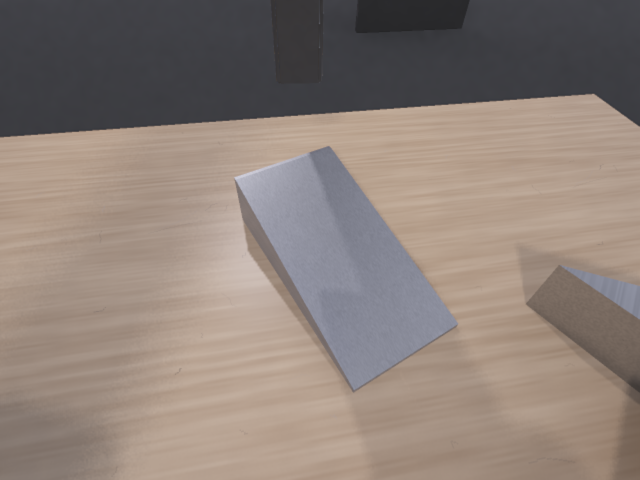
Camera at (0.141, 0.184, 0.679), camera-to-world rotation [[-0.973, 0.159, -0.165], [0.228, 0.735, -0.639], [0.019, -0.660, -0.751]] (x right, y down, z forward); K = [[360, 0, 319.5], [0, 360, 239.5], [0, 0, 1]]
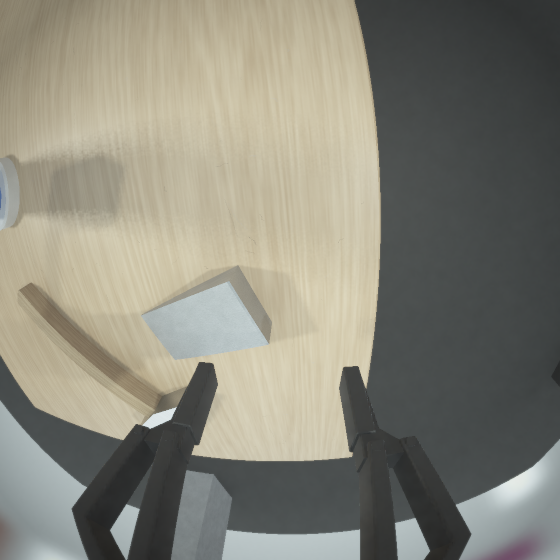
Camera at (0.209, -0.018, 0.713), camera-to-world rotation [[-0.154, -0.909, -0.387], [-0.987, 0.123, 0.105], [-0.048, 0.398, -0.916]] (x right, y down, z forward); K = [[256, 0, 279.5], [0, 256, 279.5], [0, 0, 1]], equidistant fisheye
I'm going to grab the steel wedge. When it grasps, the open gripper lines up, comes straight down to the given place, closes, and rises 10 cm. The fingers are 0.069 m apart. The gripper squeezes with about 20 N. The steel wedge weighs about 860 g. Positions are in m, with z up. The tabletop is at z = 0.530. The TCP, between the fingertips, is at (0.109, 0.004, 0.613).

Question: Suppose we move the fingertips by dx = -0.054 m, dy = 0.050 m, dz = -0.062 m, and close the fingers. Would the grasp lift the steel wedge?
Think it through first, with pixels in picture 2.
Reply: Open fingertips: (199, 370) and (274, 375)
Their height above the table: 0.021 m
Way in: clear.
Between the pads: nothing. They close 0.017 m to the side of it.
Answer: No
